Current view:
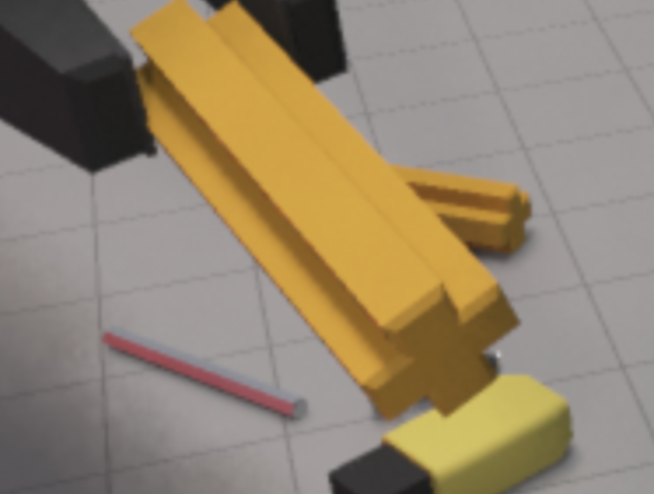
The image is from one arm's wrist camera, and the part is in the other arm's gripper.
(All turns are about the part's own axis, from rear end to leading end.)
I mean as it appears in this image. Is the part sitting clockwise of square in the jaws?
No

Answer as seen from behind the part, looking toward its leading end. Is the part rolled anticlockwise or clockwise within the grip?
Clockwise

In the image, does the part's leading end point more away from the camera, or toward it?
Toward

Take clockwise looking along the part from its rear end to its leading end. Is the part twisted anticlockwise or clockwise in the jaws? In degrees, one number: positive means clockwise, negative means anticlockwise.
17

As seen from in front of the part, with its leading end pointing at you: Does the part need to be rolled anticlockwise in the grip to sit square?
No
